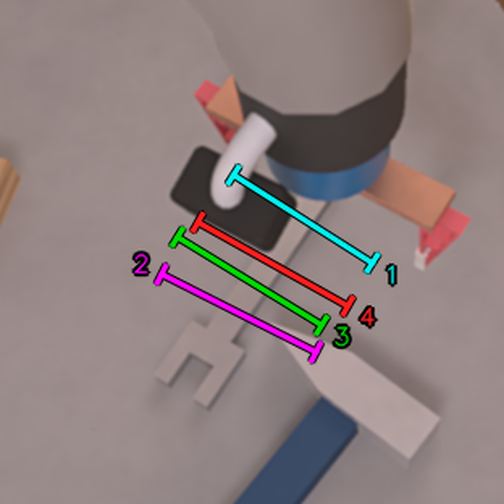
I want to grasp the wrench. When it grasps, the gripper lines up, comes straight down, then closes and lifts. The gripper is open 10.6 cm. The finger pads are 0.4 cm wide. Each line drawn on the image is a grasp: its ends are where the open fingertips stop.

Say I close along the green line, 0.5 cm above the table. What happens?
It's held firmly, and lifts cleanly.
